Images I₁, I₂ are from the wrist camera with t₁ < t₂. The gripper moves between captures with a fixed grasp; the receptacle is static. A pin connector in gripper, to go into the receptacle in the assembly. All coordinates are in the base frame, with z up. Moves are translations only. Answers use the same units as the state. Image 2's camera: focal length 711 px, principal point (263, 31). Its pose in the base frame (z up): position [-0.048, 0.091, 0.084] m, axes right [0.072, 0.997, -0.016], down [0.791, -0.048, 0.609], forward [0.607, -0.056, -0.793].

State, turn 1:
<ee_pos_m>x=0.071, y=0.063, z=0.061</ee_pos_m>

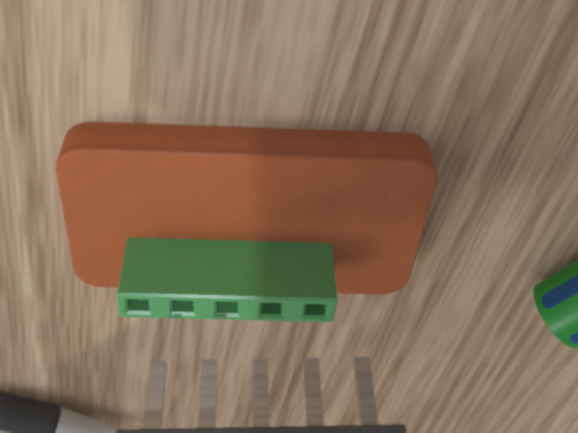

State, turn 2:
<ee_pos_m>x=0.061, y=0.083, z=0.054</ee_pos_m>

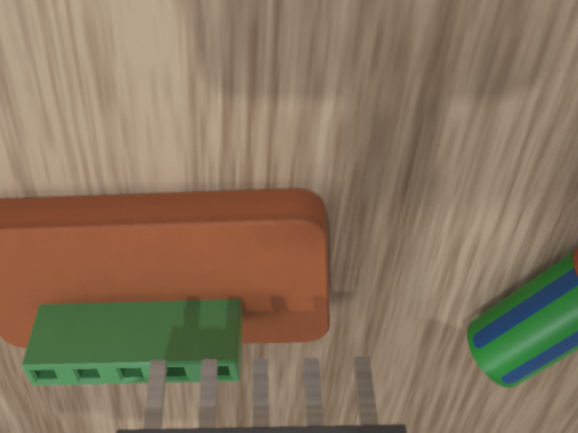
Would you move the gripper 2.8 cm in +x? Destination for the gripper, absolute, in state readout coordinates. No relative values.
x=0.089, y=0.083, z=0.054
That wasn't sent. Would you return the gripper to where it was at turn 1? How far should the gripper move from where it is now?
x=0.010, y=-0.020, z=0.007
